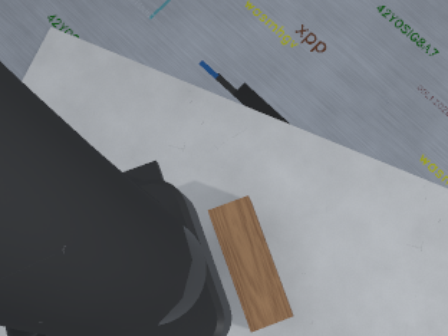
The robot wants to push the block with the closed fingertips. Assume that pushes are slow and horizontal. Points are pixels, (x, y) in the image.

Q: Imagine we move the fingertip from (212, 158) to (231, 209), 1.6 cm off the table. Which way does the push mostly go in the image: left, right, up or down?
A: down

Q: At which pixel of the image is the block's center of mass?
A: (251, 263)

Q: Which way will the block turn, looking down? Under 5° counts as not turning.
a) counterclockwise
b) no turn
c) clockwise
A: b
